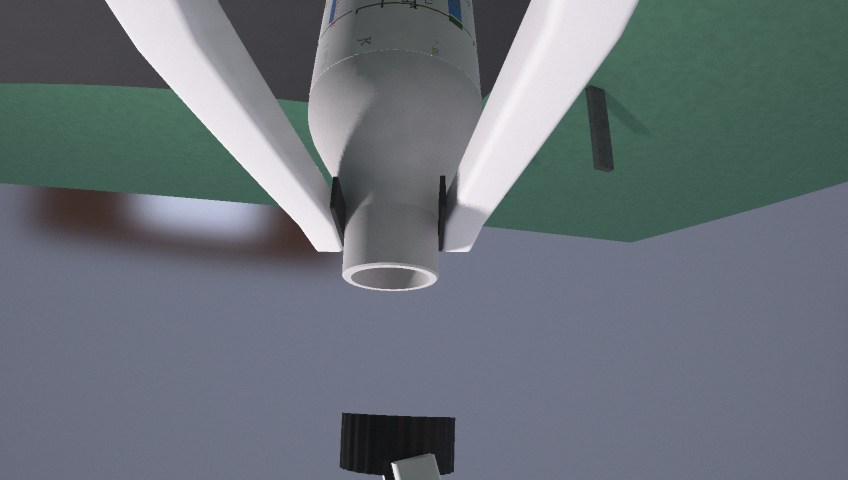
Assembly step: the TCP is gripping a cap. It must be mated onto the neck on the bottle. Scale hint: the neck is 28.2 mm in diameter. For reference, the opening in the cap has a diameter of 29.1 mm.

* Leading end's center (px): (398, 415)
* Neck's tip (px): (390, 279)
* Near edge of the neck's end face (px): (390, 265)
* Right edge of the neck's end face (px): (436, 279)
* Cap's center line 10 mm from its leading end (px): (397, 447)
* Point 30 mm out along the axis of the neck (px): (388, 382)
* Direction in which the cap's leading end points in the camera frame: [0.03, -0.93, 0.36]
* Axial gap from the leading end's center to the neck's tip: 0.039 m
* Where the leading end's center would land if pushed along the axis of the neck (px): (399, 291)
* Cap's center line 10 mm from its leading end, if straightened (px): (398, 447)
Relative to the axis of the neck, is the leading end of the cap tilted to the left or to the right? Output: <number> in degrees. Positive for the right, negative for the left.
2
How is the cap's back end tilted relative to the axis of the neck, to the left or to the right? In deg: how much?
Left, 2°
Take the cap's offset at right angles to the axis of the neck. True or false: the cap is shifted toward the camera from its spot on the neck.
False
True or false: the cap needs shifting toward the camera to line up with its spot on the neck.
True
